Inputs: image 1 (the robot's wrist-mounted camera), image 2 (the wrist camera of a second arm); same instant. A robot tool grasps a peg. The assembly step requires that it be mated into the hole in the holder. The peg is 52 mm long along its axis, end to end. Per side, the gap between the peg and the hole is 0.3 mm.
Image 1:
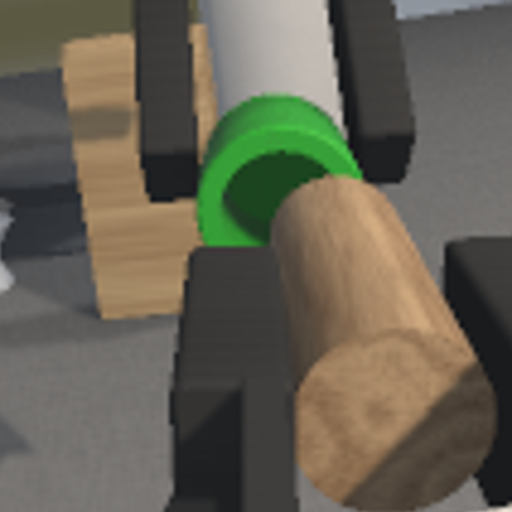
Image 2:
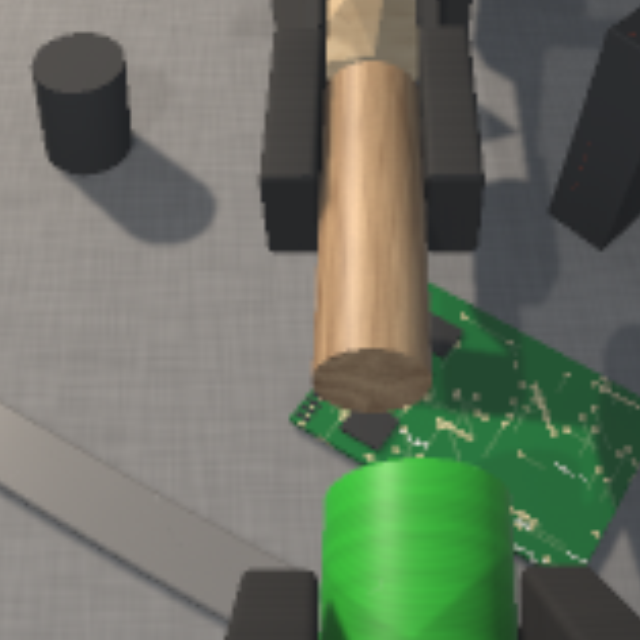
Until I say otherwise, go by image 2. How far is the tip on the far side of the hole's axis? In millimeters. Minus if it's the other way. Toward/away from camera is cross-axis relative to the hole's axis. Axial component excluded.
0
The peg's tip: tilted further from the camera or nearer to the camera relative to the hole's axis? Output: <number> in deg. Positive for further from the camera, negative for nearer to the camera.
0
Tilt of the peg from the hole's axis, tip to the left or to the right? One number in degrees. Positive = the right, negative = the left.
0
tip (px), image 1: (335, 240)
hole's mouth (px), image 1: (282, 211)
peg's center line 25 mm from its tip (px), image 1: (357, 309)
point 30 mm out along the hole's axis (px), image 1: (292, 281)
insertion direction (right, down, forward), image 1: [-0.01, -0.02, 1.00]
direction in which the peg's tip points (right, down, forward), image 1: [-0.01, -0.02, 1.00]
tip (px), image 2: (372, 382)
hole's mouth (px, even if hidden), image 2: (417, 500)
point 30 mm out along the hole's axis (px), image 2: (414, 294)
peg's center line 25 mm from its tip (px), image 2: (372, 228)
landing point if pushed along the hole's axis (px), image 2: (370, 499)
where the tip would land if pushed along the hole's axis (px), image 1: (325, 207)
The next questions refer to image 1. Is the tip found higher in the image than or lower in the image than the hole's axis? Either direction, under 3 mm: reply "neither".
neither
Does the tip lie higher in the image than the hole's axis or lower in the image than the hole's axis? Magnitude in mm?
0 mm
